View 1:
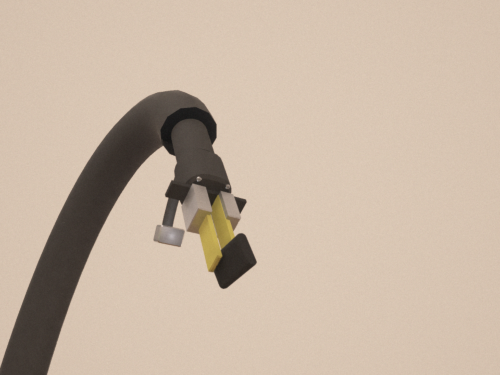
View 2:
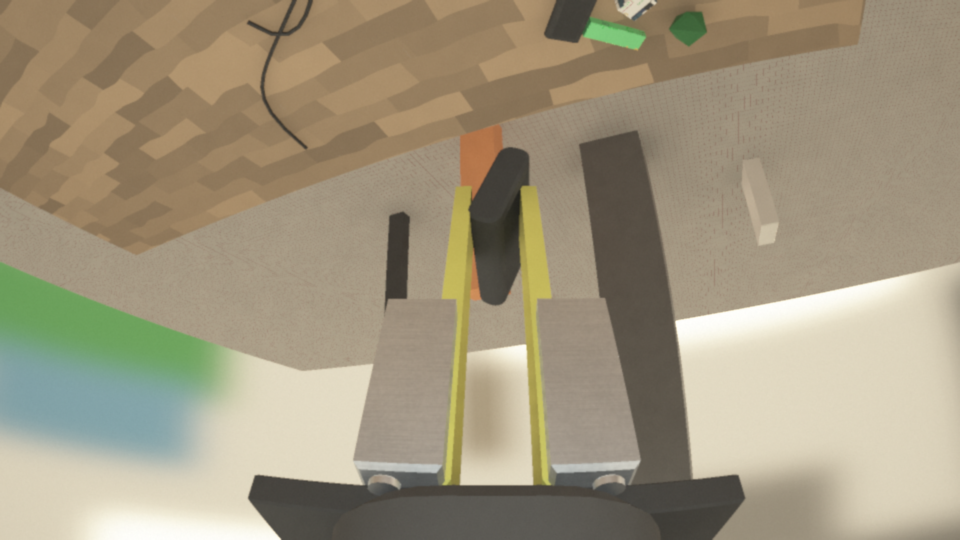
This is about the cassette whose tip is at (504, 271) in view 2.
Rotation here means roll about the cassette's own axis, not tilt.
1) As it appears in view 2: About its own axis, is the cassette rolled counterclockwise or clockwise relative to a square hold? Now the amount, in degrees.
22° clockwise
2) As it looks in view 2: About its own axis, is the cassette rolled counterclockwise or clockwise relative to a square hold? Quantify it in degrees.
22° clockwise
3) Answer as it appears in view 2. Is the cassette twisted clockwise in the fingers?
yes
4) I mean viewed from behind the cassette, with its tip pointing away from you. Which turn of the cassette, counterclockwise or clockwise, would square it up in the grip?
counterclockwise
